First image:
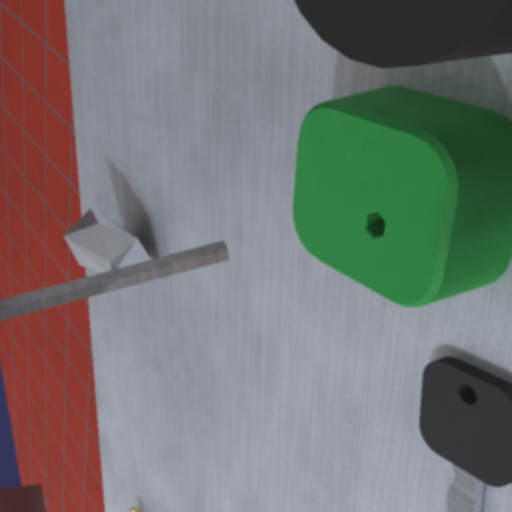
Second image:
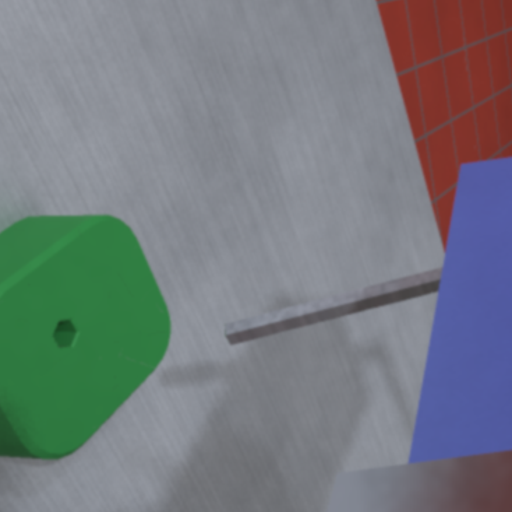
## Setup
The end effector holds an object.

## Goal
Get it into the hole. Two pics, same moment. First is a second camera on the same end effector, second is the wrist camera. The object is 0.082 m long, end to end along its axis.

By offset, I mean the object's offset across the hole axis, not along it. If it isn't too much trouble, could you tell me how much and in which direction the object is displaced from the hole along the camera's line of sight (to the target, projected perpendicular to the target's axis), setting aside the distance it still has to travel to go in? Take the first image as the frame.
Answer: 1.6 mm away from the camera
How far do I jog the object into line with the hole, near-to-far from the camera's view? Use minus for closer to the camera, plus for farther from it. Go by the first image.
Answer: -1.6 mm
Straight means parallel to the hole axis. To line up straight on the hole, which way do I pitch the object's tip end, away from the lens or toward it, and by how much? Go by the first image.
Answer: Away from the lens, 17°
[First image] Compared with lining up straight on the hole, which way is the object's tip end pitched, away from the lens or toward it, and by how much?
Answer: Toward the lens, 17°
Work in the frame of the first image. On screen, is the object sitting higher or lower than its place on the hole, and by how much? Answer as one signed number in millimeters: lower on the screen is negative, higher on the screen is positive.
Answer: +2.9 mm
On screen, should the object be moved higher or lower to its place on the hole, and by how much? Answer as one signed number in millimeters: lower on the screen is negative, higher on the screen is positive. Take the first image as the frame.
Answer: -2.9 mm
